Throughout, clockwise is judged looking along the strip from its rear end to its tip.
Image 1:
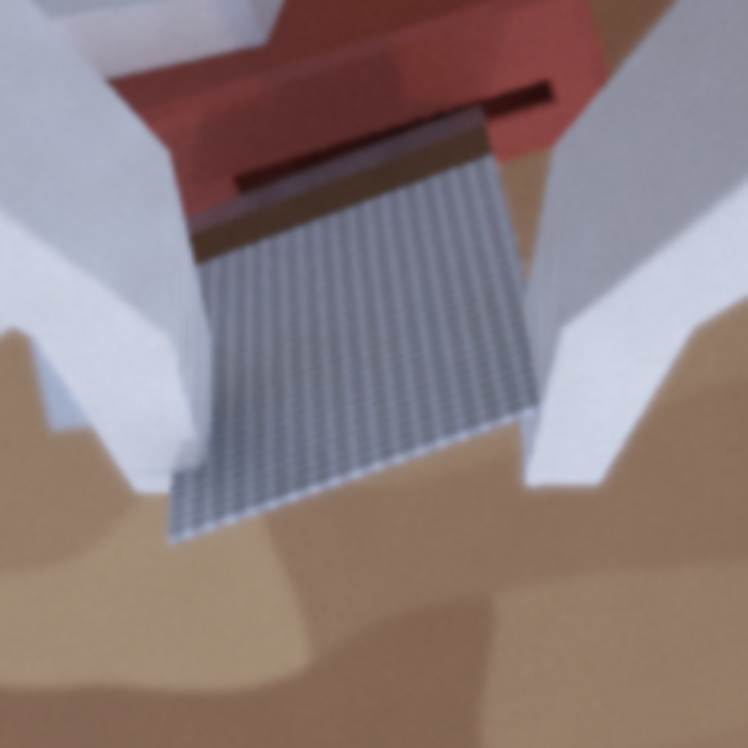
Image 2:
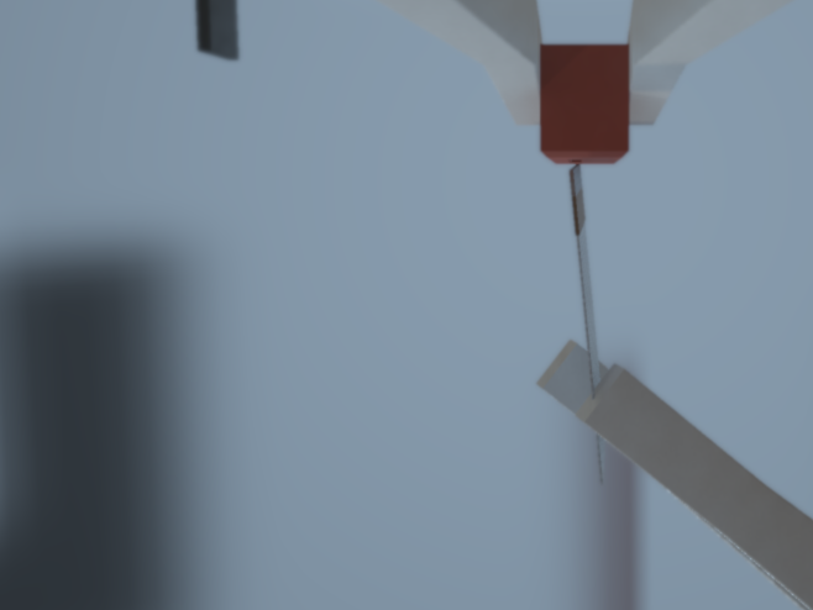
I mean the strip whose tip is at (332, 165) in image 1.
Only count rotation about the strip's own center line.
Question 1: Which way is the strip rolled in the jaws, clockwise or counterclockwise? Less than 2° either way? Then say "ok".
Counterclockwise
